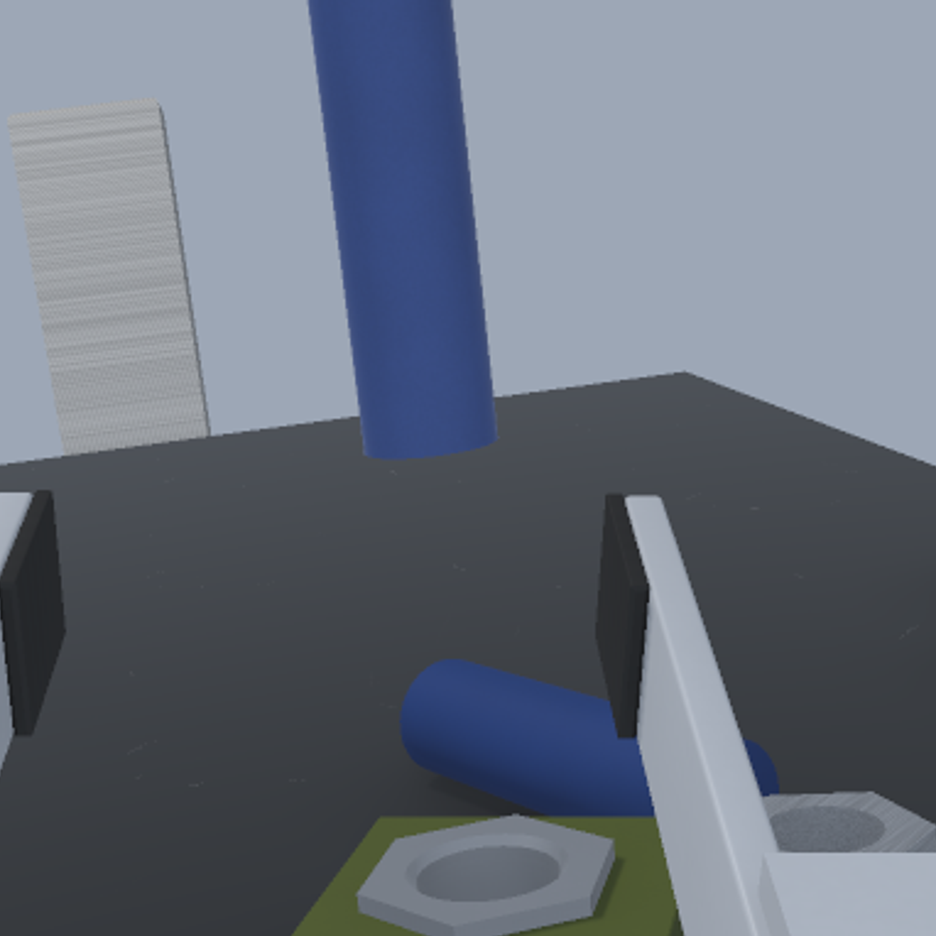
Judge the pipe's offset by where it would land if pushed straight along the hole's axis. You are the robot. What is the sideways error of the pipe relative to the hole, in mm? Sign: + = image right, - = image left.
-1.3 mm

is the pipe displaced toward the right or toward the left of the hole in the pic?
toward the left
